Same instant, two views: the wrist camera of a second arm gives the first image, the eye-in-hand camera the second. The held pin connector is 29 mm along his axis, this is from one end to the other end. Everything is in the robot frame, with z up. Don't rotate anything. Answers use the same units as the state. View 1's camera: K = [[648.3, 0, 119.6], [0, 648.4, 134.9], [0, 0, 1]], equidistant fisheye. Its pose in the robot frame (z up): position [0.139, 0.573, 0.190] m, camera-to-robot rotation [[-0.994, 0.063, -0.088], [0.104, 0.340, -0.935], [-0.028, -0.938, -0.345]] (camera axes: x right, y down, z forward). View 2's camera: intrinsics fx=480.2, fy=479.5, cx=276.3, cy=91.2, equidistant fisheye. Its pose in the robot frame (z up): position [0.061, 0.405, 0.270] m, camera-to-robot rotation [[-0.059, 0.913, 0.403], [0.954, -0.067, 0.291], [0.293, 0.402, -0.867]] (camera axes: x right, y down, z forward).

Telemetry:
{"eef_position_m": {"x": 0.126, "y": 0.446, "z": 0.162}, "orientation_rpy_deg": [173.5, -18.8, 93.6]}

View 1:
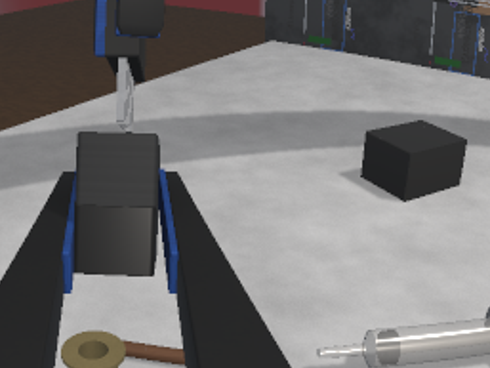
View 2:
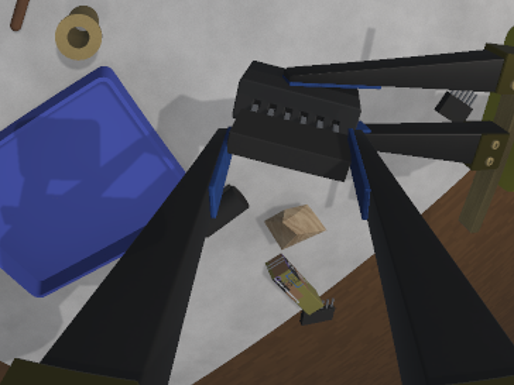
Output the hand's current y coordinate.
0.446
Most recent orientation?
[173.5, -18.8, 93.6]
